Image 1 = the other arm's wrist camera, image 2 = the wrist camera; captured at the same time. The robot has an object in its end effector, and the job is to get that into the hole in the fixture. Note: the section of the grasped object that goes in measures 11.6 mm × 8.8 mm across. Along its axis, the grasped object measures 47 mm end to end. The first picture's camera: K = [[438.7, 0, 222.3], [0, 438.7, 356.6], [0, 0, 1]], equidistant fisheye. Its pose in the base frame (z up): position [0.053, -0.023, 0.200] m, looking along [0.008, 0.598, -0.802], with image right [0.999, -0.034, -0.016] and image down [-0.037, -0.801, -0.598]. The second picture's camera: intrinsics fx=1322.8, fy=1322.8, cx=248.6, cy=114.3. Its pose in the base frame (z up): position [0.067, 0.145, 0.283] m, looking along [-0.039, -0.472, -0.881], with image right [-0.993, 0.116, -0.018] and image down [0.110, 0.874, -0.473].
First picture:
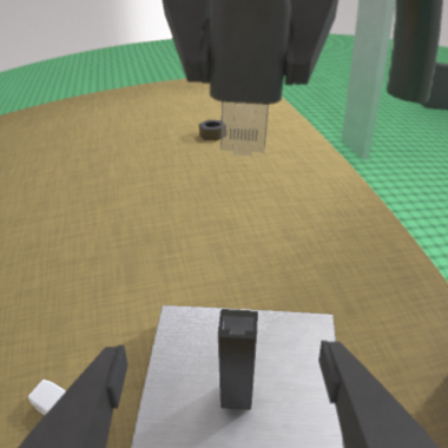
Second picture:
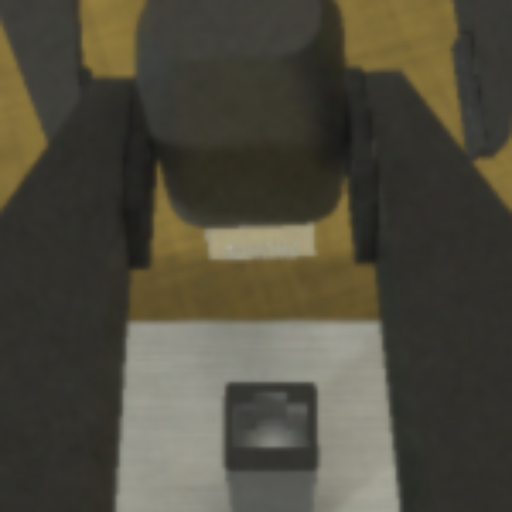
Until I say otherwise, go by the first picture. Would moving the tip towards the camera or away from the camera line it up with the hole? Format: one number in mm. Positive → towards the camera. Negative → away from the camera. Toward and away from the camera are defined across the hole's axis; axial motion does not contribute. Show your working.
The first picture: tip at (242, 146), hole at (238, 323)
The second picture: tip at (262, 231), hole at (270, 426)
Let g be the gap along the axis, d the offset away from the first picture's camera, and s the offset to the right in the first picture
s ≈ 0.6 mm
In the first picture it looks 48.0 mm out along the axis: 0.66 g + 0.75 d = 48.0
In the second picture it looks 21.3 mm out along the axis: 0.26 g - 0.97 d - 0.04 s = 21.3
Solving: g = 74.9 mm, d = -1.9 mm
So: -1.9
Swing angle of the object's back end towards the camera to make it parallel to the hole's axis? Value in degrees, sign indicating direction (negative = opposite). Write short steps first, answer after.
If it were straight, the object would be seen about 64° from end-on
It's seen about 64° from end-on
Its back end leans 64 - 64 = 0°
So: 0
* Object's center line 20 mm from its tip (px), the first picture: (246, 78)
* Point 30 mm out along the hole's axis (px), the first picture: (239, 265)
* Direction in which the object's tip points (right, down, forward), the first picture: [-0.02, 0.60, 0.80]
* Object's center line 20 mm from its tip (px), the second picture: (252, 152)
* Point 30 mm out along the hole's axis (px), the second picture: (270, 369)
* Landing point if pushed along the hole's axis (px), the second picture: (266, 414)
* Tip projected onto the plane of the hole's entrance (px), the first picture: (239, 327)
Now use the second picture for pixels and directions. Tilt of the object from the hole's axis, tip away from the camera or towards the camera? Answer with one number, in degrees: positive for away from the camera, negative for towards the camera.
0
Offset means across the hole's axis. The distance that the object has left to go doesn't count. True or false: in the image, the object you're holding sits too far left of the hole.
True
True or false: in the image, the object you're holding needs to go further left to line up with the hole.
False
